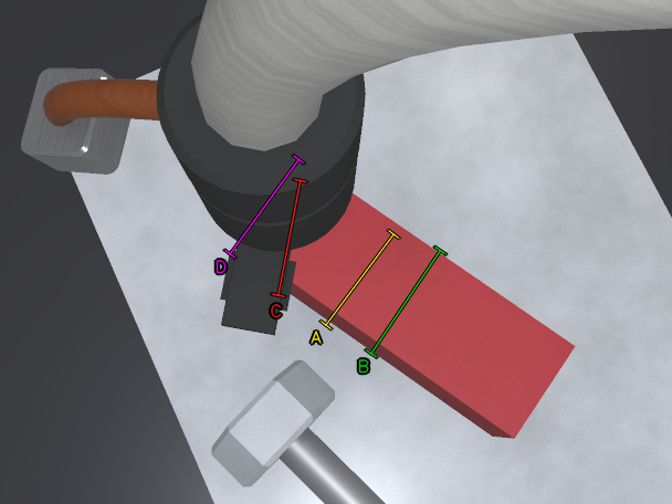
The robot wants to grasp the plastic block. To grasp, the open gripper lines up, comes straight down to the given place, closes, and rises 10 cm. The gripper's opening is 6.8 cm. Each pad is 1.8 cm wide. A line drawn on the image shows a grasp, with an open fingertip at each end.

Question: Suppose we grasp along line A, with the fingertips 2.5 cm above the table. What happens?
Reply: It's held firmly, and lifts cleanly.
